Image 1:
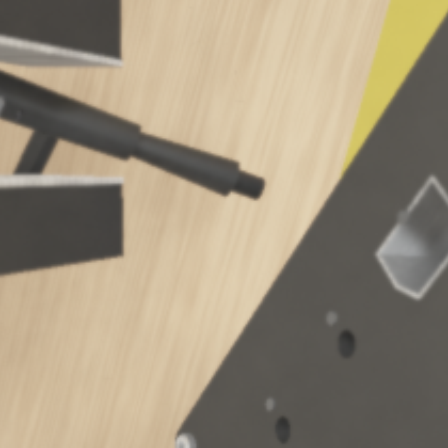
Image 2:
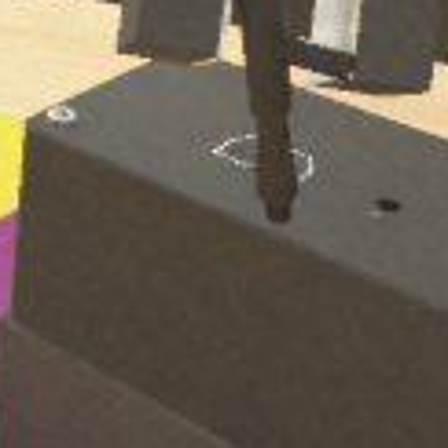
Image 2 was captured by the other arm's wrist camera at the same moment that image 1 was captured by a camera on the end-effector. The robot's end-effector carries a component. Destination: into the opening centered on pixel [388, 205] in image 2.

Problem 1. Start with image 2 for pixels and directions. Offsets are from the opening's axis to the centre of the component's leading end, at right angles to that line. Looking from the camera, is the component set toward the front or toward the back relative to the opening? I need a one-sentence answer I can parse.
It is set toward the front.
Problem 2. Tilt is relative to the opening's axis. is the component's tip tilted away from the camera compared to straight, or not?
yes
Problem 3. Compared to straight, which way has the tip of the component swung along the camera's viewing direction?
Away from the camera
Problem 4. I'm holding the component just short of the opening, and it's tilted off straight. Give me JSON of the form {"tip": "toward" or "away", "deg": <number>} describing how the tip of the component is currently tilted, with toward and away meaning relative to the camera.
{"tip": "away", "deg": 15}
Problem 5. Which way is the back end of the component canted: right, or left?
It's canted left.
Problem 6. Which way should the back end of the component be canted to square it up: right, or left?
It should be canted right.
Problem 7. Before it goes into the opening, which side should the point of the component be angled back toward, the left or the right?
It should be angled back toward the left.
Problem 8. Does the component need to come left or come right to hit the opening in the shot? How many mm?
Right, 14.7 mm
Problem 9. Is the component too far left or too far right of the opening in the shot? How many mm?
Left, 14.7 mm
